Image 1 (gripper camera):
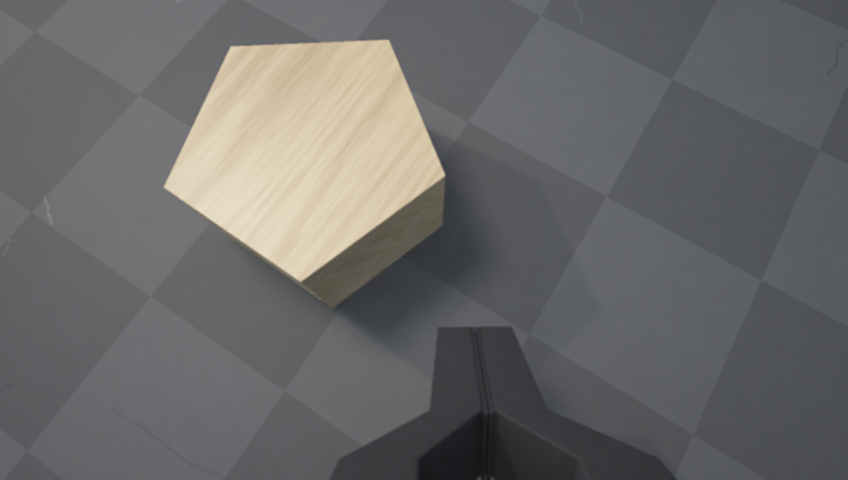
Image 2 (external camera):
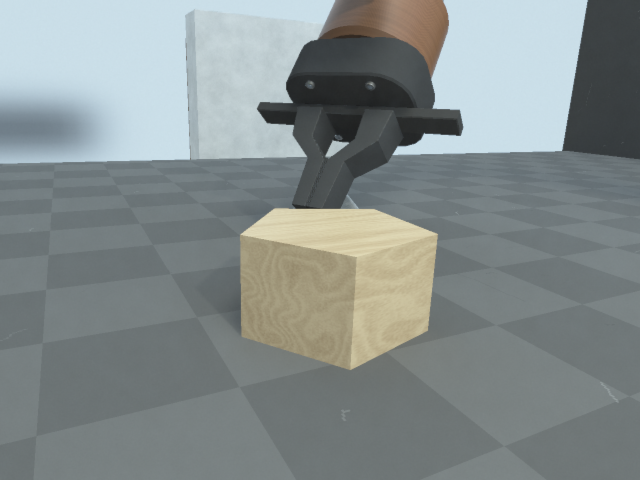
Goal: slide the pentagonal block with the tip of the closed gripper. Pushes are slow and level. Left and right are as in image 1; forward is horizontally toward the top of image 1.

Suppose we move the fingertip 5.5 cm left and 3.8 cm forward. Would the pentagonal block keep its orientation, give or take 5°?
No.
